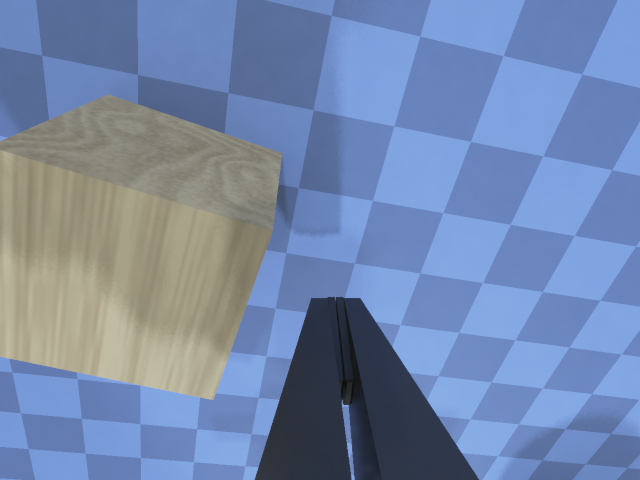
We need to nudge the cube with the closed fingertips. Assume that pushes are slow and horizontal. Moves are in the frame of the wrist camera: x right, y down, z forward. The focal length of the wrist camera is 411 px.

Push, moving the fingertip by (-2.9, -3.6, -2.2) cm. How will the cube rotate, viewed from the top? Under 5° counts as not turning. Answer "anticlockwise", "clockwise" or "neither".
anticlockwise

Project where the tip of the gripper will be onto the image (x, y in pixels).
(211, 166)

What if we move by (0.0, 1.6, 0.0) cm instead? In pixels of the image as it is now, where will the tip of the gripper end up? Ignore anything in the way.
(334, 363)
